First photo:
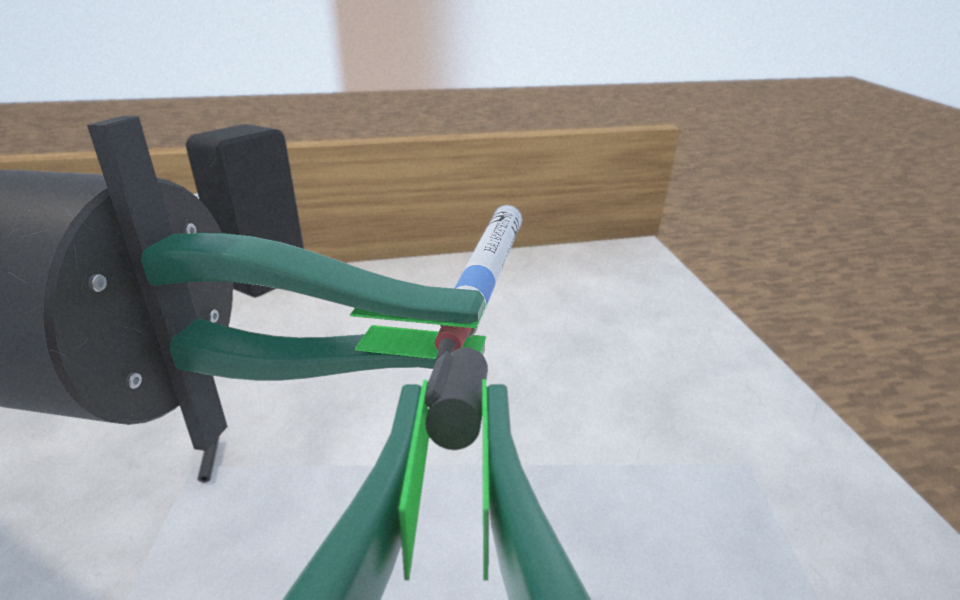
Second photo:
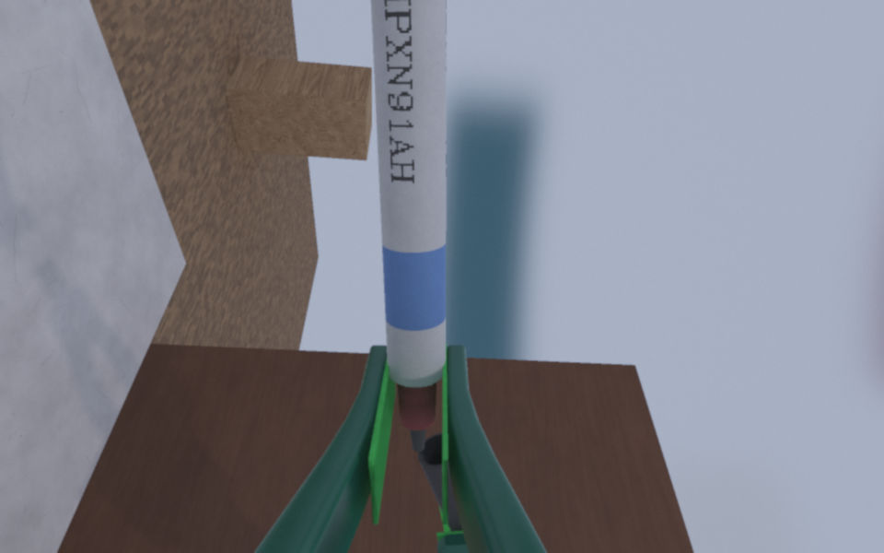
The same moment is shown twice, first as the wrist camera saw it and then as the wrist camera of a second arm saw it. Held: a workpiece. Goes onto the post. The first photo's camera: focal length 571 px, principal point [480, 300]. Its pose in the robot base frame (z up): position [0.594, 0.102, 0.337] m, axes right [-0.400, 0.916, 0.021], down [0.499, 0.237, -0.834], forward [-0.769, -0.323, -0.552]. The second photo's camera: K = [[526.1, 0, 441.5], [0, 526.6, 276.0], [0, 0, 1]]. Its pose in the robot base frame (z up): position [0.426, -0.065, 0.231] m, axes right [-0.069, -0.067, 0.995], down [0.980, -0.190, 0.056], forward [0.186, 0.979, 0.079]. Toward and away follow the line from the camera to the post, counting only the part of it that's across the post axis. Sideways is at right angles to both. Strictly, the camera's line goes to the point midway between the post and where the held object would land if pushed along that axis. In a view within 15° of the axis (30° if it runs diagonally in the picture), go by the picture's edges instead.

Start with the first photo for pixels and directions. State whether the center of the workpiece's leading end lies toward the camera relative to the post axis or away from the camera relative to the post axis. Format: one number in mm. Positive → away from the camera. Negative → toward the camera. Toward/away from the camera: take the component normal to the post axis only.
-7.6
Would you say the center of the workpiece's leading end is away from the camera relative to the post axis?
No
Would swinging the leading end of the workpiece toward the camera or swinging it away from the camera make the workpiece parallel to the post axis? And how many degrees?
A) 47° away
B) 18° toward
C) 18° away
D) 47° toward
B
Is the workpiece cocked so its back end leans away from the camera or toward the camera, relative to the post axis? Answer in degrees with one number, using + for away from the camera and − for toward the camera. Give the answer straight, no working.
-18
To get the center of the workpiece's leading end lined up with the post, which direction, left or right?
Left
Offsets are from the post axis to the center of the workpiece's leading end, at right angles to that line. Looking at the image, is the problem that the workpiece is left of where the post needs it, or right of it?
It's right of it.
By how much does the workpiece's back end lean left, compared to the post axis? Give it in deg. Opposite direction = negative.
-2
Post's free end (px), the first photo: [440, 360]
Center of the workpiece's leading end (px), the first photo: [466, 367]
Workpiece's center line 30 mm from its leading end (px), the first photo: [454, 417]
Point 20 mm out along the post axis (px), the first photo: [418, 406]
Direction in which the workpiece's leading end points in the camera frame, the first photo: [0.06, -0.22, 0.97]
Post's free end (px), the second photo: [418, 448]
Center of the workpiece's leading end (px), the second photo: [438, 449]
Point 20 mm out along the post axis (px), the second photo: [419, 514]
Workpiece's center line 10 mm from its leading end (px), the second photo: [449, 474]
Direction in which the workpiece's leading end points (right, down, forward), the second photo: [-0.27, -0.82, -0.50]
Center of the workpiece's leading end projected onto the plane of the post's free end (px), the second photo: [438, 421]
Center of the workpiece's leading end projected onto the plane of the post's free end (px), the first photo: [473, 349]
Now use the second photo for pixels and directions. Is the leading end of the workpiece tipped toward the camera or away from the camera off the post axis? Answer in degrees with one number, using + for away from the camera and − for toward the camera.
-8
